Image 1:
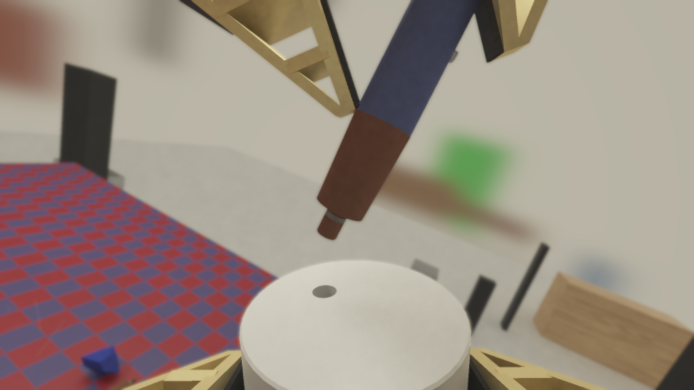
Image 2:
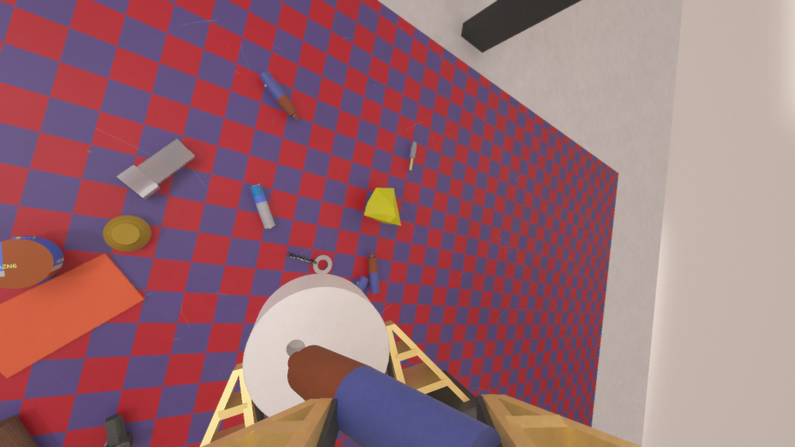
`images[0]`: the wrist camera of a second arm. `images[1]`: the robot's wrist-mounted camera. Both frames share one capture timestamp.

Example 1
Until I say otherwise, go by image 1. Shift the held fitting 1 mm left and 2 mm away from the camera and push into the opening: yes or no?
No. That move goes the wrong way. Tilt the held fitting's back end 27° left and 5° away from the camera, pivoting on its leading end. Shift the held fitting 1 mm left and 2 mm towards the camera. Then push it straight in.
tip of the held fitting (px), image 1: (326, 234)
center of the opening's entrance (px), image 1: (324, 291)
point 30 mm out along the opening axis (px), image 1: (318, 148)
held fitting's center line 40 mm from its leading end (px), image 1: (420, 49)
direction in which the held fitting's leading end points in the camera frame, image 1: [-0.45, 0.87, 0.20]
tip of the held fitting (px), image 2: (296, 360)
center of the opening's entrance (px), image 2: (295, 348)
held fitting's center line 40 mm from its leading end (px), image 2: (416, 434)
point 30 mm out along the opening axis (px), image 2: (293, 414)
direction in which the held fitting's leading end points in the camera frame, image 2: [-0.70, 0.03, 0.71]
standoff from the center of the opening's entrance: 12 mm
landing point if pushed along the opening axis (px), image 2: (296, 341)
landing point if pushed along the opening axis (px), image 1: (328, 286)

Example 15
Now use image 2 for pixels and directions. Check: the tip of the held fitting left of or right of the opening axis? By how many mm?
0 mm
